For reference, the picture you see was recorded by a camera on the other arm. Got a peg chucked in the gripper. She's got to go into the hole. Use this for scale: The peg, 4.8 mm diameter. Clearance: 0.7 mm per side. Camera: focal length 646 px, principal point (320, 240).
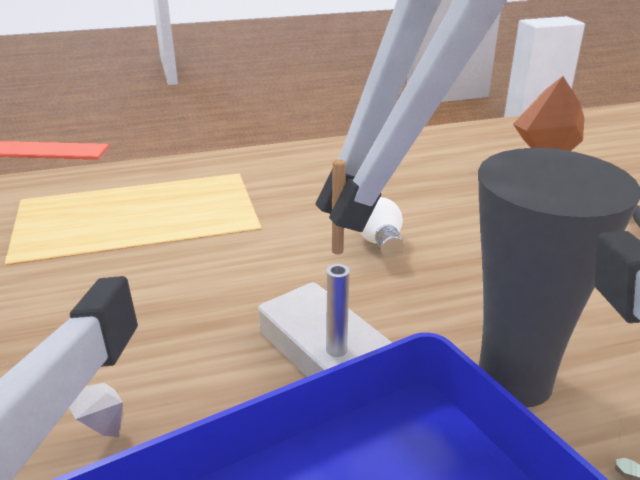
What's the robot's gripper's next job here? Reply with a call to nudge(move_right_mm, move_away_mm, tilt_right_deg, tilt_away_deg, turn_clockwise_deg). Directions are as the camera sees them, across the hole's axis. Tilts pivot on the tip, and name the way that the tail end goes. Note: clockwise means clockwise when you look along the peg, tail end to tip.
nudge(0.3, 0.0, 0, 0, 0)
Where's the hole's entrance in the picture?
(338, 270)
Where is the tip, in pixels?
(337, 252)
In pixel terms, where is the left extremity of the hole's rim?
(330, 270)
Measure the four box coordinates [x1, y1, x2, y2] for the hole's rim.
[330, 266, 345, 274]
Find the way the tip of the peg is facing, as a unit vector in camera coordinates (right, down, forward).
[0.00, 0.85, 0.52]
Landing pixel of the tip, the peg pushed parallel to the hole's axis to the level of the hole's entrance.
(337, 270)
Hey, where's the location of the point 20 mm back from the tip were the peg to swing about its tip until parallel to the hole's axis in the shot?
(338, 207)
